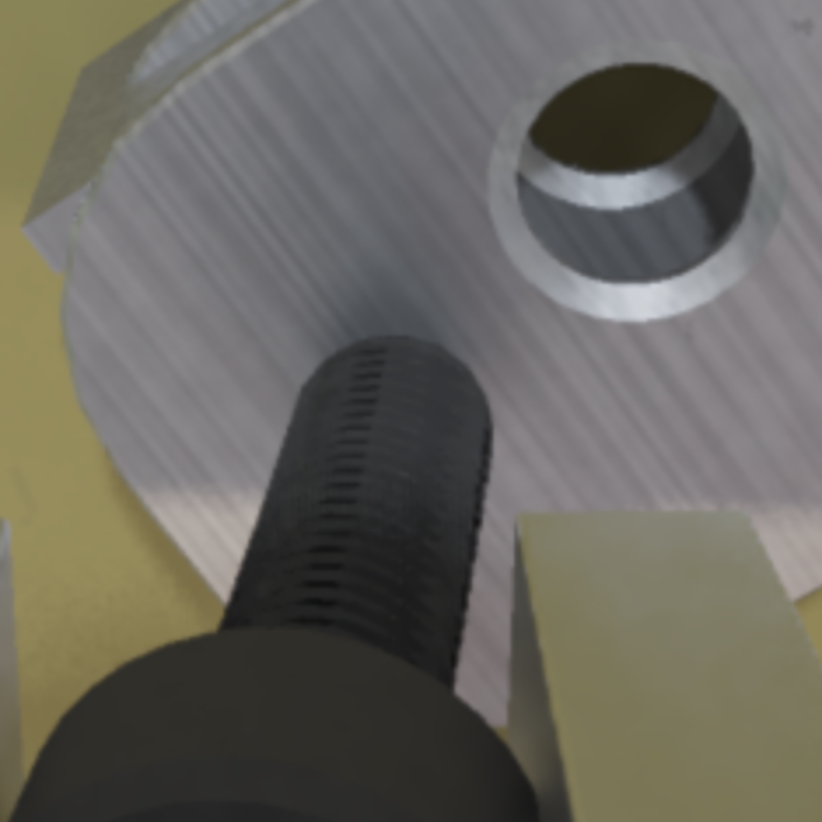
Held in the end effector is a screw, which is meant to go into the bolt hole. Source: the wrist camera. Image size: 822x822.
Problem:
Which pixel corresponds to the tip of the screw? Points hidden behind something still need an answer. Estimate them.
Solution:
(394, 425)
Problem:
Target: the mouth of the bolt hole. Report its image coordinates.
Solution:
(636, 183)
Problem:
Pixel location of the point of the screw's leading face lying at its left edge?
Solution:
(298, 430)
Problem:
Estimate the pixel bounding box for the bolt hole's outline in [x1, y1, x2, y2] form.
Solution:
[517, 68, 756, 293]
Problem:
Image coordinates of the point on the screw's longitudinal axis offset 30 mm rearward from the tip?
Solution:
(320, 719)
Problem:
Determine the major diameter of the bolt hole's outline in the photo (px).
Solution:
242 px
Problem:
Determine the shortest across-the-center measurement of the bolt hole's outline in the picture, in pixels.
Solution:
222 px
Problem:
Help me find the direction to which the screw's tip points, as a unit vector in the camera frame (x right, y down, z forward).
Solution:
[0.16, -0.38, 0.91]
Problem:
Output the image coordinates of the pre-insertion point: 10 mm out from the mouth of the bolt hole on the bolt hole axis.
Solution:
(653, 259)
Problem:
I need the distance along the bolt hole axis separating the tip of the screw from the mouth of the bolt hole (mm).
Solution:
3 mm
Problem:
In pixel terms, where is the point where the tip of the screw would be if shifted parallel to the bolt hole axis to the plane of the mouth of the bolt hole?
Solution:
(395, 401)
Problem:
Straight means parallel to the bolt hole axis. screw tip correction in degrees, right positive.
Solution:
-5
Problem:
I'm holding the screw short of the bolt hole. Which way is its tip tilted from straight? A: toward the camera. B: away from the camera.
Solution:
B
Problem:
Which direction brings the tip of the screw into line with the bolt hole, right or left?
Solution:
Right
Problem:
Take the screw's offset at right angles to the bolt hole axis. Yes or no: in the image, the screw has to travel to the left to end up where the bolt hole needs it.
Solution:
No
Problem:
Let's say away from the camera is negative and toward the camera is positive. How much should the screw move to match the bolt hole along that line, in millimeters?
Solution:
+10 mm
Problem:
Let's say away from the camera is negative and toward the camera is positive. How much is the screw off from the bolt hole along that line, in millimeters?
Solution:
-10 mm
